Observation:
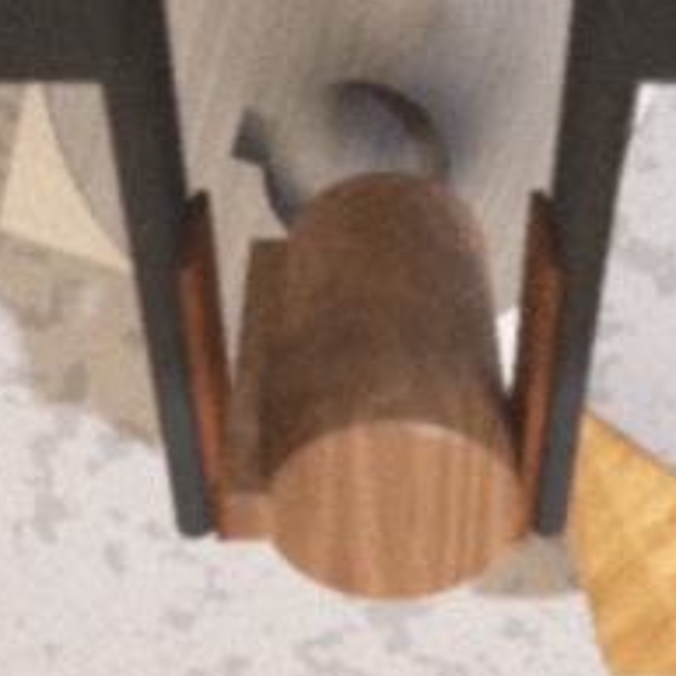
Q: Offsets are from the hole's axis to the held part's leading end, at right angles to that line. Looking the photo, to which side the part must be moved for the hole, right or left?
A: Left
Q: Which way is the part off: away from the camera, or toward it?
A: away
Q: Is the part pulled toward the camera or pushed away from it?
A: pushed
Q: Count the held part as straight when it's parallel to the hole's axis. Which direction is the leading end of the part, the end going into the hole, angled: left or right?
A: left
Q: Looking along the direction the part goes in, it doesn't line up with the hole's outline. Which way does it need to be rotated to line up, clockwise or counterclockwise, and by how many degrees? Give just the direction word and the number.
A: clockwise 20
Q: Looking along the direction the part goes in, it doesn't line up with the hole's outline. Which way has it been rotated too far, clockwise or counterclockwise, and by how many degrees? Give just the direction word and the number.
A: counterclockwise 20
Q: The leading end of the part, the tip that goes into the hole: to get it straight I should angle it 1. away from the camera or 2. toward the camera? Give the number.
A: 1
